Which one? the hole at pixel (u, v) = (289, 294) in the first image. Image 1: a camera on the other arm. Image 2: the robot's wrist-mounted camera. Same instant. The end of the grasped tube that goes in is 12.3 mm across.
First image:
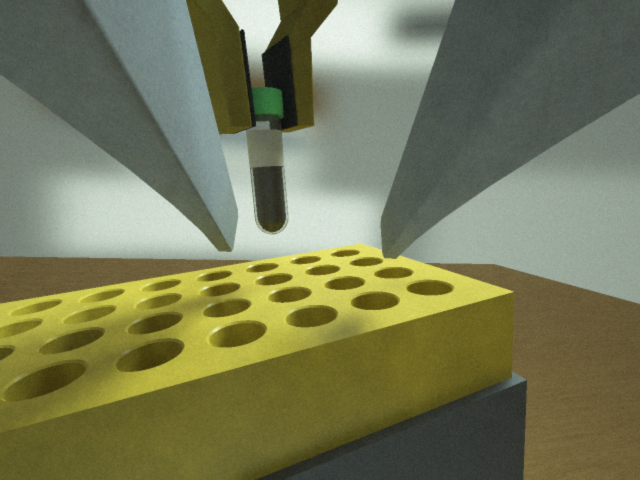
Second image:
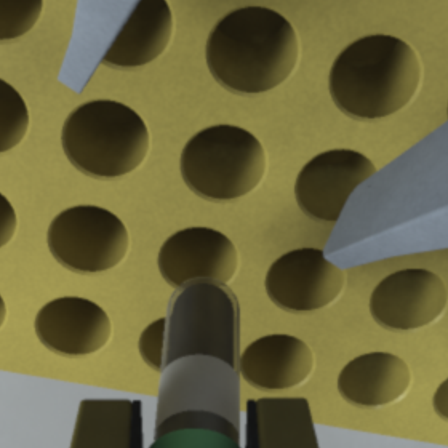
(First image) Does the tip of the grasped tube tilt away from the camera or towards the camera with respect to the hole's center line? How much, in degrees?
Towards, 1 degree
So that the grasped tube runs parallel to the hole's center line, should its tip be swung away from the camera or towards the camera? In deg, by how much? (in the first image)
Away, 1 degree
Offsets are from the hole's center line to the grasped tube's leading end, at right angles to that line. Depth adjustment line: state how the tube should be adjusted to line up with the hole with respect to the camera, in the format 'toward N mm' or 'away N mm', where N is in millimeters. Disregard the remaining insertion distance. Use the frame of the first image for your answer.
toward 14.0 mm
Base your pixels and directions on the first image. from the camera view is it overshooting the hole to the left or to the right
to the left
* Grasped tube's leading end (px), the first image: [273, 234]
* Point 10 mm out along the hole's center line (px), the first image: [286, 265]
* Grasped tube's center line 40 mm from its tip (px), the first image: [263, 121]
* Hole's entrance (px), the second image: [224, 164]
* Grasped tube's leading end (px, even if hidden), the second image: [204, 292]
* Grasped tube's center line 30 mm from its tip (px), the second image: [198, 411]
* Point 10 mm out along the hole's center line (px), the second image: [224, 193]
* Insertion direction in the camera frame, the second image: [0.01, -0.64, 0.77]
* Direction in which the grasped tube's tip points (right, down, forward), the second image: [0.03, -0.65, 0.76]
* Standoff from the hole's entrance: 19.0 mm
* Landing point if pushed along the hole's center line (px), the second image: [205, 232]
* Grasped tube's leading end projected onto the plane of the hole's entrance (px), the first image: [278, 283]
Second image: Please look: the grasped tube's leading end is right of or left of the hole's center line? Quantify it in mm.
Left, 3.5 mm
